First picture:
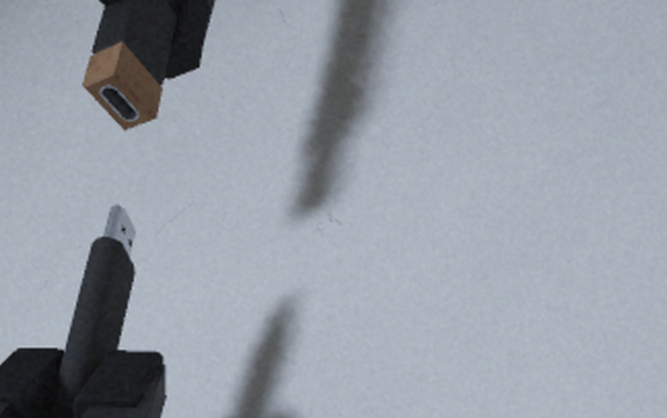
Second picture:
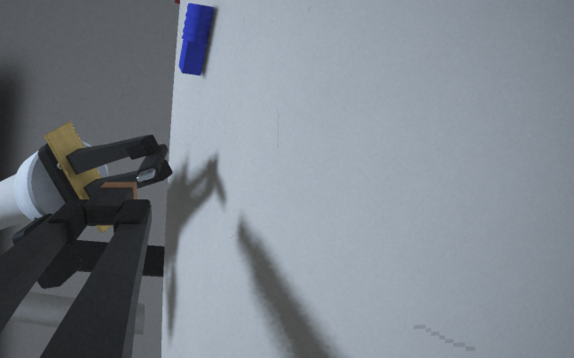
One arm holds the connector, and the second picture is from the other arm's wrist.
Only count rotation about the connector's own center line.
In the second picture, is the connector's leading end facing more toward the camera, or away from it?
toward

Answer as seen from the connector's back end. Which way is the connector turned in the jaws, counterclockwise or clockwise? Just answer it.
counterclockwise

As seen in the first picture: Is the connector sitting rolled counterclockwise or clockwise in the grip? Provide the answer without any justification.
counterclockwise

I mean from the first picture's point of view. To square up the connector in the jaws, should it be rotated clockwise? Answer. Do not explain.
yes
